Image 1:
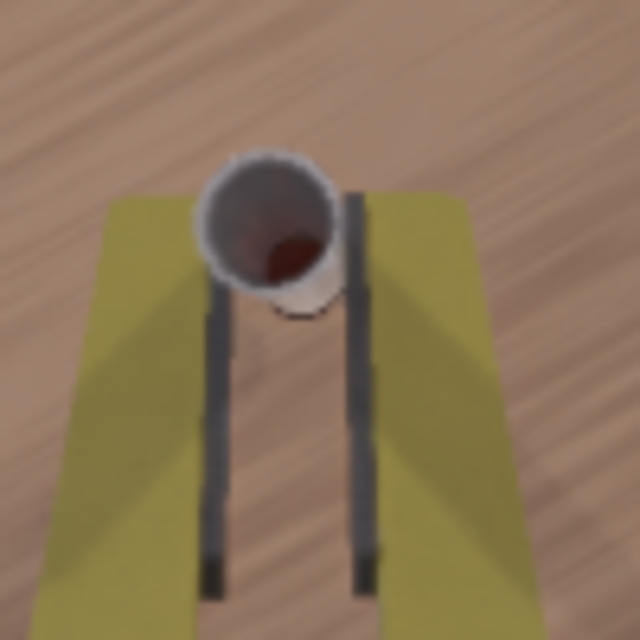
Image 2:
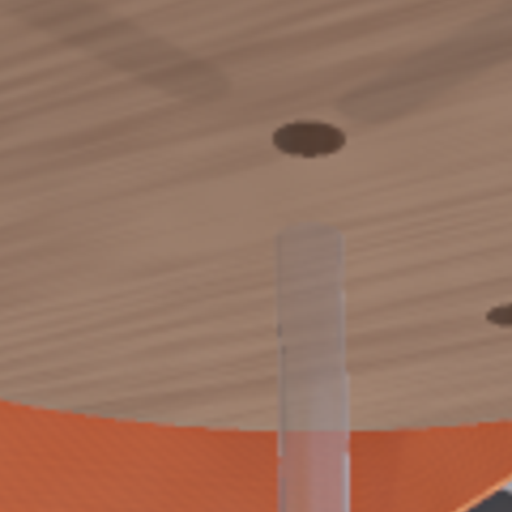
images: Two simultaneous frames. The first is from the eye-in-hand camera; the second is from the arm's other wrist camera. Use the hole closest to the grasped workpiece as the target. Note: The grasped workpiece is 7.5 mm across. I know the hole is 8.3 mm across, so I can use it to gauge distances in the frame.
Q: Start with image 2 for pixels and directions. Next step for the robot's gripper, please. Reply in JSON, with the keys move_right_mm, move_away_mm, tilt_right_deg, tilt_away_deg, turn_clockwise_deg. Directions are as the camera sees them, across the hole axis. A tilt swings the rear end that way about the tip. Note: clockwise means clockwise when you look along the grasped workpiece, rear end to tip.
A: {"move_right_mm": 0.1, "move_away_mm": -0.2, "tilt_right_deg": -1, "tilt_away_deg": 0, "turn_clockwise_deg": 0}
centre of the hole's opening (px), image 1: (301, 276)
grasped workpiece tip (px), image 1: (301, 271)
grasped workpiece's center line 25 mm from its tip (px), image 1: (297, 264)
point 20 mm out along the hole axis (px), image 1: (300, 271)
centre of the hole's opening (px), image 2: (308, 139)
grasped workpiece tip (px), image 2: (308, 237)
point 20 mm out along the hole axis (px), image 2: (310, 306)
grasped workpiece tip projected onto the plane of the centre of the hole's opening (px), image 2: (308, 140)
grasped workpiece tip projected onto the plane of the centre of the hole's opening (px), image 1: (302, 274)
